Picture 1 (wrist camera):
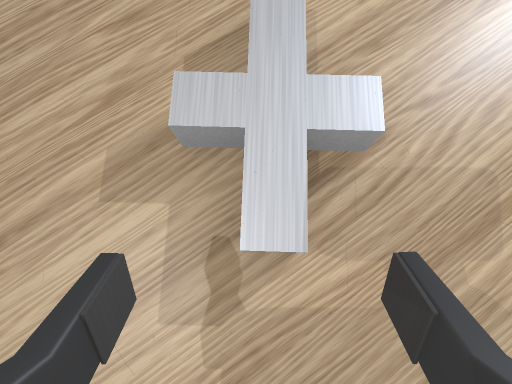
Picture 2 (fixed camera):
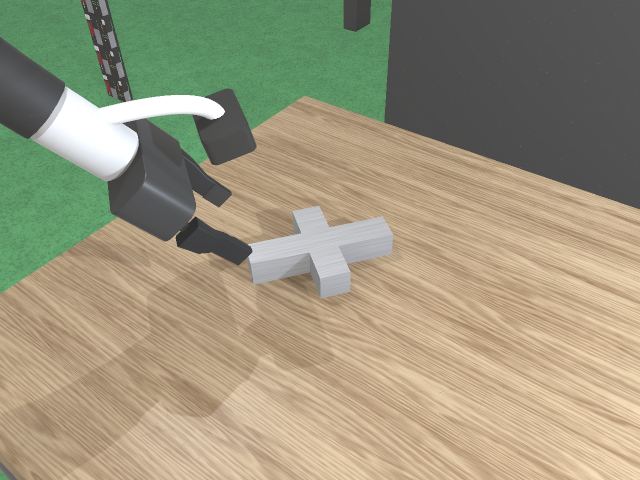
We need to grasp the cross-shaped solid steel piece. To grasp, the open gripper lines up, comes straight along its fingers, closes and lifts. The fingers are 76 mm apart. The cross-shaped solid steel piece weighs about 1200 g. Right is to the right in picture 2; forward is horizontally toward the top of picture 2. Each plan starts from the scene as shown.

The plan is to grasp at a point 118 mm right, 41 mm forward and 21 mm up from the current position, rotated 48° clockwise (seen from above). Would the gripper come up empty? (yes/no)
yes

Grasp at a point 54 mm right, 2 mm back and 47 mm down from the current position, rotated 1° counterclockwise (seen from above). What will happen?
It swings in the fingers, since they grip too far from its center of mass.

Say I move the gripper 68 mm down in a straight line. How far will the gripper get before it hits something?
About 53 mm
